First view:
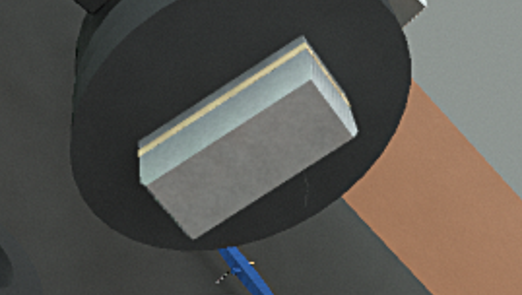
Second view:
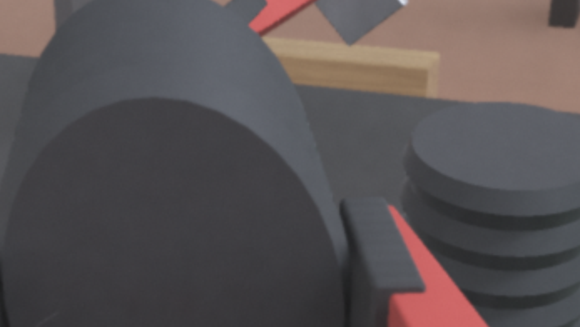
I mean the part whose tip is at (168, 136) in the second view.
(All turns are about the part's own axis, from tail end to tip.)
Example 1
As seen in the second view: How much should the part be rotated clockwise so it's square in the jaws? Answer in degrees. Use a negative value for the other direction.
11.3
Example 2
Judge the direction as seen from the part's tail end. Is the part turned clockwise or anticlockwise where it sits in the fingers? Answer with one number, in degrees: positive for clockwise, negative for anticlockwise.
-11.3
